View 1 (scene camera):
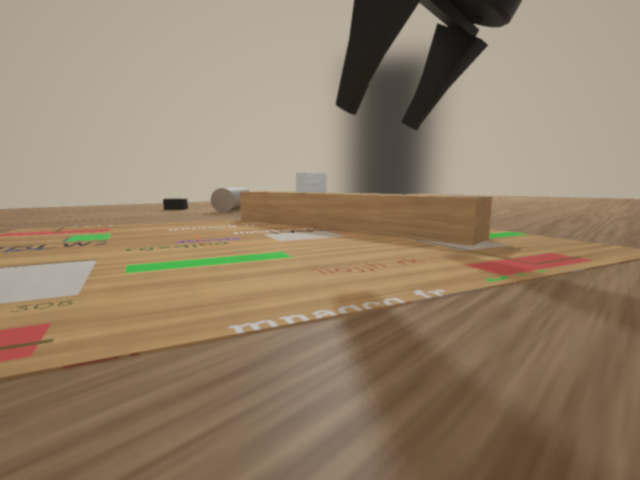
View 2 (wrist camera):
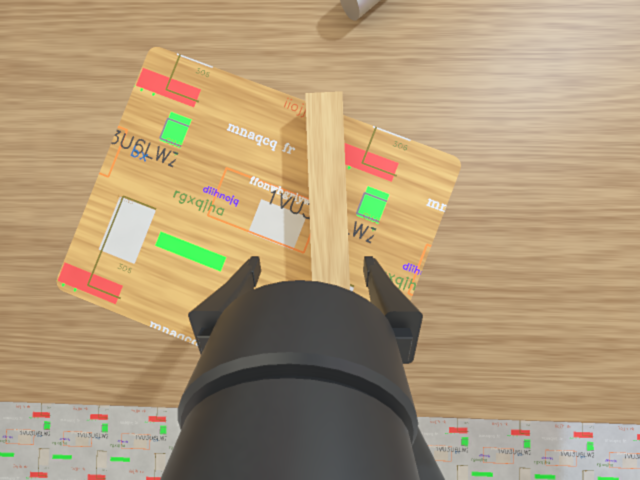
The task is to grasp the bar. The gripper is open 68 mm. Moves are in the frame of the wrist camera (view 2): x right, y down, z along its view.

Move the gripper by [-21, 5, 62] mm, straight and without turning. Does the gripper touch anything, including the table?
Yes.

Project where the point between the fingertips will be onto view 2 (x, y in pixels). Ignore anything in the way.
[290, 263]

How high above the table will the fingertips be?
13 mm
